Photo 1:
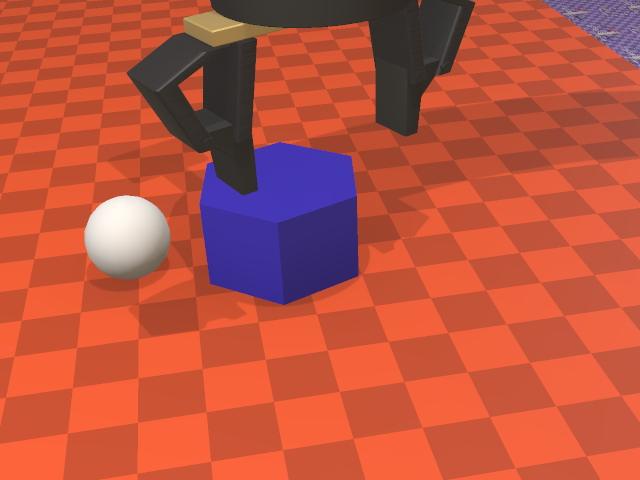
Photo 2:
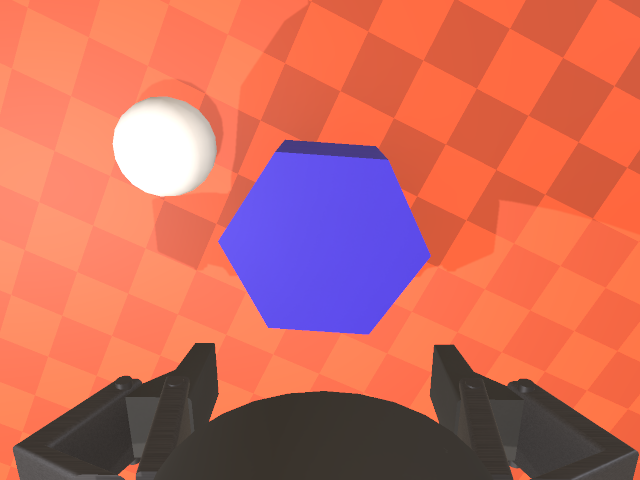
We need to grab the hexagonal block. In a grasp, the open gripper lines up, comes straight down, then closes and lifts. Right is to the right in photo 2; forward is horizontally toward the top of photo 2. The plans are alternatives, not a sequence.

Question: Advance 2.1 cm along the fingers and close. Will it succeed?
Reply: No.

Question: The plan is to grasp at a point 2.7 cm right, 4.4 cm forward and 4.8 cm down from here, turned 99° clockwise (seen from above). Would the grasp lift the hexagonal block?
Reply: No.
